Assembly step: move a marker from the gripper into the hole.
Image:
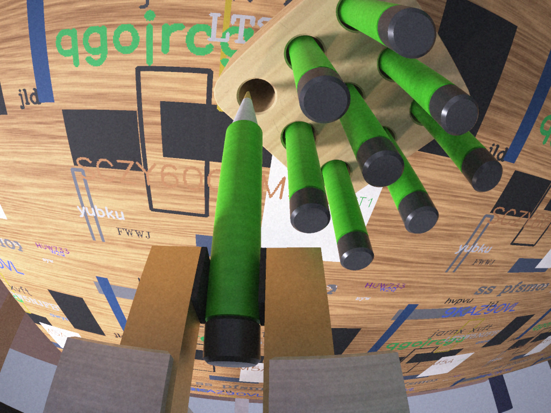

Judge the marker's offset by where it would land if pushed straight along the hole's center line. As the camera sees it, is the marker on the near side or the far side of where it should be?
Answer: the near side
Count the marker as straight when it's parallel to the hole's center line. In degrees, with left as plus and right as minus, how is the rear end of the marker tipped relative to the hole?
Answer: -4°
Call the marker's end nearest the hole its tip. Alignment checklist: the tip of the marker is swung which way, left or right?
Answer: left
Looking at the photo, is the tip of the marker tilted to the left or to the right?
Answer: To the left.
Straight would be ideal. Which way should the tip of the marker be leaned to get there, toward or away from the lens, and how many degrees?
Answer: Away from the lens, 13°
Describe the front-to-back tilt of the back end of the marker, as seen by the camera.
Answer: Leaning away from the camera
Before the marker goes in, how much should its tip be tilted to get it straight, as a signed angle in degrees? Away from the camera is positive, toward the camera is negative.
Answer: +13°
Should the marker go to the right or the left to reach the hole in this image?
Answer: The right
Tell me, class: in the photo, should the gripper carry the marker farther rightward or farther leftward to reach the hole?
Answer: It should carry it farther rightward.
